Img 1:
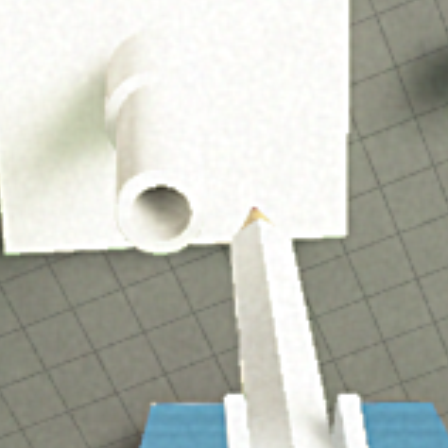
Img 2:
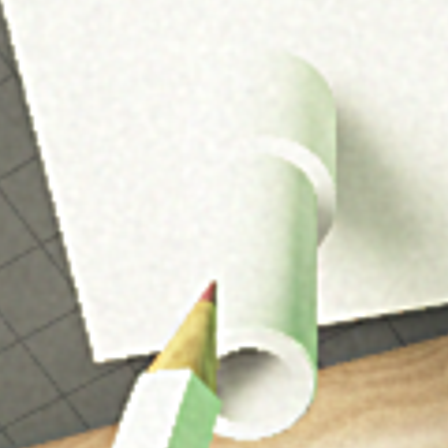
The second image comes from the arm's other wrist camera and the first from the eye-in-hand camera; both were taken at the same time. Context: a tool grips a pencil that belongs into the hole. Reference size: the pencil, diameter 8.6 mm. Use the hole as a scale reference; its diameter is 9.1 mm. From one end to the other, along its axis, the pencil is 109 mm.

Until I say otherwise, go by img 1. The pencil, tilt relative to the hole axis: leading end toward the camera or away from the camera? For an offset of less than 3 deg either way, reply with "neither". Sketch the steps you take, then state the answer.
If it were straight, the pencil would be seen about 25° from end-on
It's seen about 17° from end-on
Its rear end leans 25 - 17 = 8° toward the camera, so its leading end points away from the camera
=> away
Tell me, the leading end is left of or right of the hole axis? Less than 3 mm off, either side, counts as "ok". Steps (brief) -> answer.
Leading end at (253, 208), hole at (160, 213)
Gap along the axis ≈ 1.9 mm
Pushed straight in, it lands at (252, 202)
Its miss has a component of 92.6 px right
Scale that way ≈ 6.98 px/mm
Offset = 92.6 / 6.98 = 13.3 mm
=> right
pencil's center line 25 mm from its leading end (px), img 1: (262, 265)
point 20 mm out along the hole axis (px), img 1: (163, 278)
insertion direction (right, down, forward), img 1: [-0.03, -0.45, 0.89]
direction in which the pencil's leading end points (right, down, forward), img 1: [0.01, -0.31, 0.95]
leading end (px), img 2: (214, 283)
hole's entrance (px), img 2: (248, 386)
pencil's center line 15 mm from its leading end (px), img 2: (183, 378)
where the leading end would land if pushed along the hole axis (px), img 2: (214, 272)
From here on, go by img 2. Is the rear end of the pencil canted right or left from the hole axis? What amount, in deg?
8 deg left
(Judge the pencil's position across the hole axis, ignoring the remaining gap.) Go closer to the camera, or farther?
Farther.
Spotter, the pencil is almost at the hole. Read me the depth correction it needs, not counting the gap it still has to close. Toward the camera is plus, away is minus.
-12.7 mm
